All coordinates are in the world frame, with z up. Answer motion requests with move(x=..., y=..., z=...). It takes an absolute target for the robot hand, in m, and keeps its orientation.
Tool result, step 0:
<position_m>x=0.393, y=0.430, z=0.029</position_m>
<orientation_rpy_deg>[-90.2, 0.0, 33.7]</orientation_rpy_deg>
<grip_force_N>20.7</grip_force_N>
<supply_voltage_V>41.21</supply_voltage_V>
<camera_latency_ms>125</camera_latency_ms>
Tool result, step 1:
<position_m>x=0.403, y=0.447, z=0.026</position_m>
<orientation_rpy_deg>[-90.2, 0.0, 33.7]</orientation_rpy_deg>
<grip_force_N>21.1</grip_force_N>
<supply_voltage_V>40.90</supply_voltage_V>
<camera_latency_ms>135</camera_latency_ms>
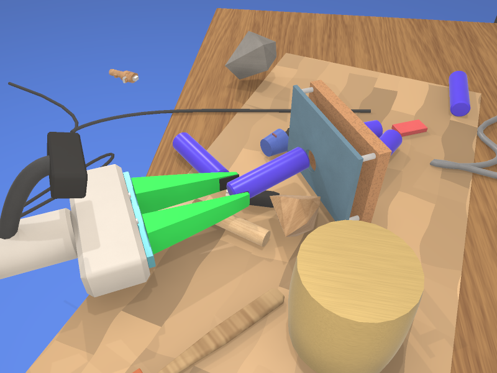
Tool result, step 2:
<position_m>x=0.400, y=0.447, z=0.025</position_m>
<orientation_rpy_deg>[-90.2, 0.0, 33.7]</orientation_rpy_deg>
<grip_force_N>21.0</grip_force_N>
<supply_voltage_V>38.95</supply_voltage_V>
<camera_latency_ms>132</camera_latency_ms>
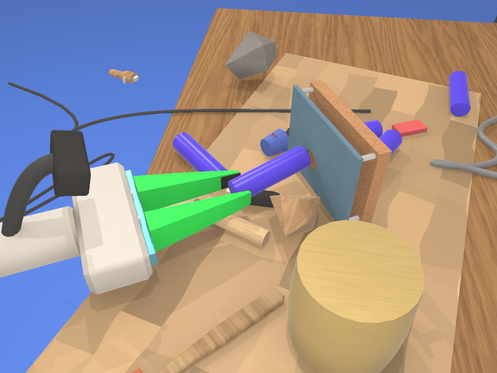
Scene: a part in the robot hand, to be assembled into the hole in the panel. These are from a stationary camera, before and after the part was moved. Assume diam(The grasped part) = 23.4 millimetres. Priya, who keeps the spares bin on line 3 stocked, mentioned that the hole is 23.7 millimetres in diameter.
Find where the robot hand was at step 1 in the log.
x=0.403, y=0.447, z=0.026
